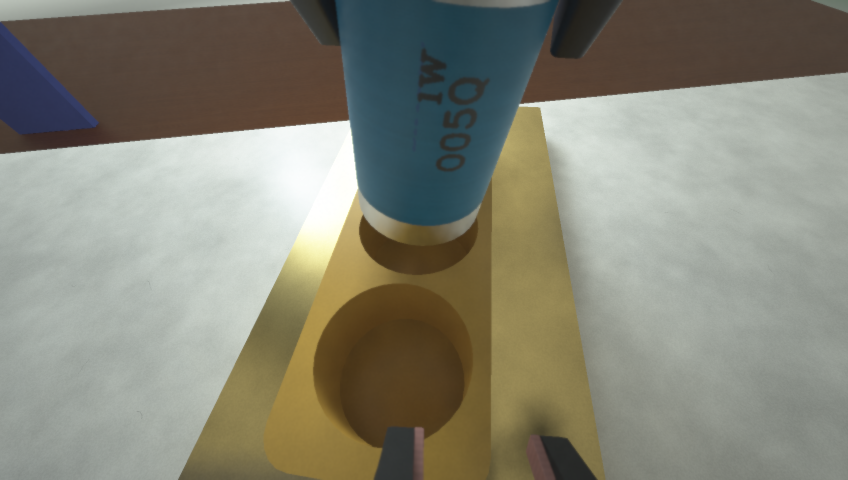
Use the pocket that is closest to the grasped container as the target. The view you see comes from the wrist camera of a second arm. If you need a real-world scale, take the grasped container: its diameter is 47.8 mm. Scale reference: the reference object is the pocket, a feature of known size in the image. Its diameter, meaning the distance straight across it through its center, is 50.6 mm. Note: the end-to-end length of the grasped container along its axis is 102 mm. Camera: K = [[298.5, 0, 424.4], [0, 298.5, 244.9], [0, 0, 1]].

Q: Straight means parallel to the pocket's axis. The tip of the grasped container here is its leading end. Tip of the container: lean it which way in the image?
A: Right
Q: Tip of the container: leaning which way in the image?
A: Left
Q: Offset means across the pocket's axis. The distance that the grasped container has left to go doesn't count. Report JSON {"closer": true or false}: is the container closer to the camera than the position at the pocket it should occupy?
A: {"closer": false}
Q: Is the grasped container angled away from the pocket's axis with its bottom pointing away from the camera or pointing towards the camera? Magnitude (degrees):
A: away, 2.6°
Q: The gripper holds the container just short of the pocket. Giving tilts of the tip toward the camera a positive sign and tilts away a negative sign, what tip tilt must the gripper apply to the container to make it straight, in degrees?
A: +2.6°
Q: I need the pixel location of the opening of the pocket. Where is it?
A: (418, 223)
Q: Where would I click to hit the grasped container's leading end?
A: (419, 199)
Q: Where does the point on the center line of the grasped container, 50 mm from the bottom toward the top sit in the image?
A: (435, 71)
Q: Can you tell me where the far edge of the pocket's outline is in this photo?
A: (416, 183)
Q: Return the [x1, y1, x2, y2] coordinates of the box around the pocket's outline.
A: [359, 183, 477, 274]
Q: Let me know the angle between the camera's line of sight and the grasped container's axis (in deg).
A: 43.2°
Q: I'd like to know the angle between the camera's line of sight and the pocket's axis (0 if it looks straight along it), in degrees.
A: 40.7°
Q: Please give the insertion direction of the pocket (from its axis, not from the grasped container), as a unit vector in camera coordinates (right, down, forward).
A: [0.02, 0.59, 0.80]
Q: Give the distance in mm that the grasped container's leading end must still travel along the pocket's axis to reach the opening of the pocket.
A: 10.6 mm
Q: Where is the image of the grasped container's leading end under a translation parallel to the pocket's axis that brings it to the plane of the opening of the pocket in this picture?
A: (420, 217)
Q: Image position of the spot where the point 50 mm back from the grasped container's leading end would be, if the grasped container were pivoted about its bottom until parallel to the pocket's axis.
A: (412, 67)
